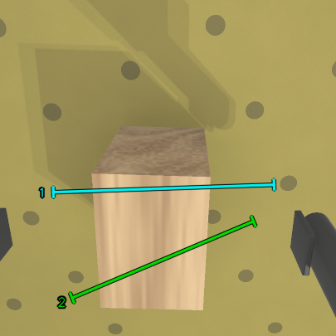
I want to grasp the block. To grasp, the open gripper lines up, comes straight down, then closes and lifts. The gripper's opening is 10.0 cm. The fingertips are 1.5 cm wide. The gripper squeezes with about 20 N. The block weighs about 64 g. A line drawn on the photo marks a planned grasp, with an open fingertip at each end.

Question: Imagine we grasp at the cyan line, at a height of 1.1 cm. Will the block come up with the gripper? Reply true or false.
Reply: true
